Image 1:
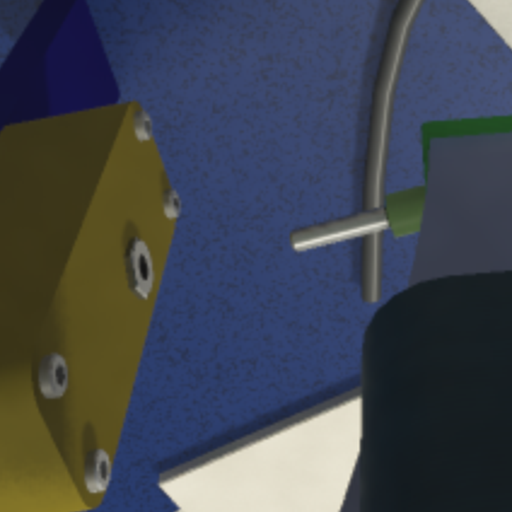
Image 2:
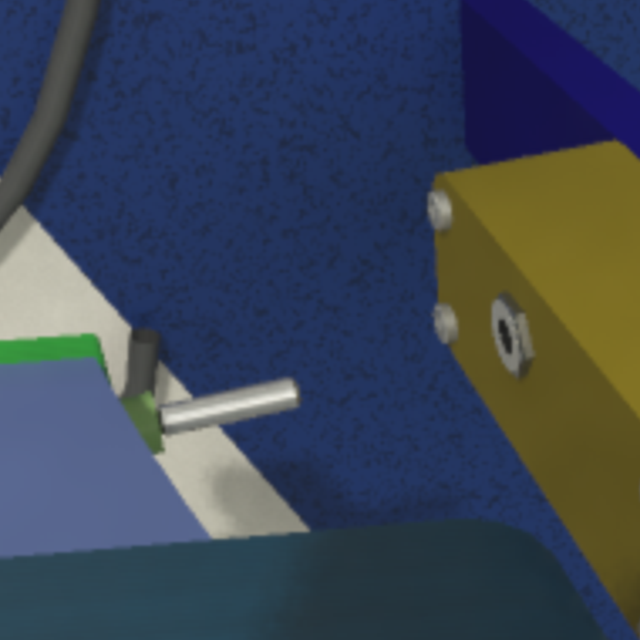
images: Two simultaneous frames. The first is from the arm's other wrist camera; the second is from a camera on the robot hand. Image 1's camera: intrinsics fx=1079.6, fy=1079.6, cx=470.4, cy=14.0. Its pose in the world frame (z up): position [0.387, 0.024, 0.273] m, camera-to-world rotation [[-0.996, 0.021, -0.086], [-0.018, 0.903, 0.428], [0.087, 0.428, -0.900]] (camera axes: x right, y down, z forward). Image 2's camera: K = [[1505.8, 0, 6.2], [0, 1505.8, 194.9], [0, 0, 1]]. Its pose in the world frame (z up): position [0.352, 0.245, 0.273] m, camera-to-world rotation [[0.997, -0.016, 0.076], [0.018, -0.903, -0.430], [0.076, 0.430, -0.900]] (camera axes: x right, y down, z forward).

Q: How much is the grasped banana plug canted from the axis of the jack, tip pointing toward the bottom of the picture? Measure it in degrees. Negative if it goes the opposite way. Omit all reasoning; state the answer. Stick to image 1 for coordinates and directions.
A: 3
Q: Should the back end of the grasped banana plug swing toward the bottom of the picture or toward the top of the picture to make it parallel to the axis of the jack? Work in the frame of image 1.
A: Down
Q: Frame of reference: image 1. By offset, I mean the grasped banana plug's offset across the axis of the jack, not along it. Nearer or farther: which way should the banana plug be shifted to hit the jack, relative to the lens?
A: Farther
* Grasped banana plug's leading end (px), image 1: (291, 241)
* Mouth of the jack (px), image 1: (143, 267)
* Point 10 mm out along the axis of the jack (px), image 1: (198, 256)
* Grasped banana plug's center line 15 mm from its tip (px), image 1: (374, 220)
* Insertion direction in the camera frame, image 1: [-0.98, 0.19, 0.00]
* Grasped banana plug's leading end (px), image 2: (298, 391)
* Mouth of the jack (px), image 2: (505, 336)
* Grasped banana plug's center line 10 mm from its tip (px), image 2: (220, 408)
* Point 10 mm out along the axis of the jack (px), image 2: (428, 351)
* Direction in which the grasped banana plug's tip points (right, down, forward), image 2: [0.97, -0.22, -0.05]
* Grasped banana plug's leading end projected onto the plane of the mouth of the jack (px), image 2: (512, 350)
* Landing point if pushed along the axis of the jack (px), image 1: (139, 271)
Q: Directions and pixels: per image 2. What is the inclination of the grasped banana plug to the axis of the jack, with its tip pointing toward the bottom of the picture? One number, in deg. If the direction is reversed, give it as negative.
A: -2
